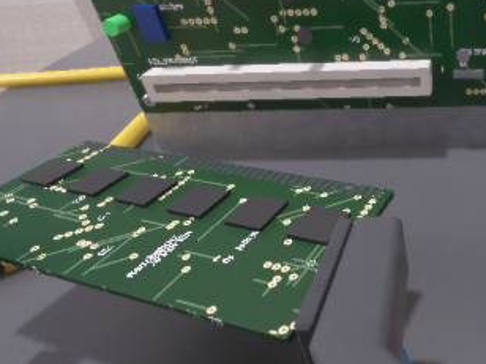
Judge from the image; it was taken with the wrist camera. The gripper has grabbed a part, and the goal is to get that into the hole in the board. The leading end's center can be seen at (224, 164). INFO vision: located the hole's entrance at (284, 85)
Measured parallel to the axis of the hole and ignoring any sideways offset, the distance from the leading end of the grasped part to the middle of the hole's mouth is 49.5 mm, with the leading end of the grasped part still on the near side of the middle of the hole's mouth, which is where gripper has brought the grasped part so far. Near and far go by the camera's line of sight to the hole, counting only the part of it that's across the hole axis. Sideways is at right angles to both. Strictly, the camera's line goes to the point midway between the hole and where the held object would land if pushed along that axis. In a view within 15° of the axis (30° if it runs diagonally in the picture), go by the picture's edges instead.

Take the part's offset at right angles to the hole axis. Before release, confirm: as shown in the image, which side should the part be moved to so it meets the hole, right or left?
Left
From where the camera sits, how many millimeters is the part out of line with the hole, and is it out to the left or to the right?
1 mm, to the right
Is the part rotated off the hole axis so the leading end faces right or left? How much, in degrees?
Right, 10 degrees
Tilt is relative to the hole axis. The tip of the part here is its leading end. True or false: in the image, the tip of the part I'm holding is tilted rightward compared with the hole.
True
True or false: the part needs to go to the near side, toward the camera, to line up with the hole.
False
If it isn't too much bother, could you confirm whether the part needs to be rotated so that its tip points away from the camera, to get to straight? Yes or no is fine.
Yes
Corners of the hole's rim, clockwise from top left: (154, 84), (417, 77), (418, 86), (158, 93)
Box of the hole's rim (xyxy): [154, 77, 418, 93]
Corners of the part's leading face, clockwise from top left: (93, 140), (384, 188), (385, 194), (96, 146)
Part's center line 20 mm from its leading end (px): (154, 218)
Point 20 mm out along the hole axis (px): (260, 113)
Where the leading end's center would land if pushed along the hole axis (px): (294, 81)
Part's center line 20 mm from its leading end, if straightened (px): (177, 219)
